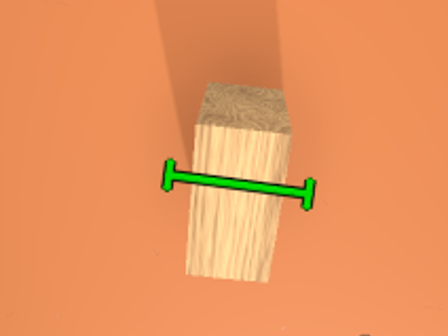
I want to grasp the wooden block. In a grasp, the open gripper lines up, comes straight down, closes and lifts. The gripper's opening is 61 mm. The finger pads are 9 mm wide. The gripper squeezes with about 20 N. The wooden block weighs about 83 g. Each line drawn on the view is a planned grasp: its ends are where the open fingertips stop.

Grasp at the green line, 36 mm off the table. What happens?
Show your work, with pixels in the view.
Open fingertips: (168, 174) and (308, 194)
Way in: clear.
The fingers overlap it by 21 mm from their tips.
Width at the pads: 35 mm
Once gripped, the pads press on it head-on.
Weight: about 83 g
Center of mass: (236, 178), 1 mm horizontally from the middle of where it's gripped
The pads can hold that.
Answer: It's held firmly, and lifts cleanly.
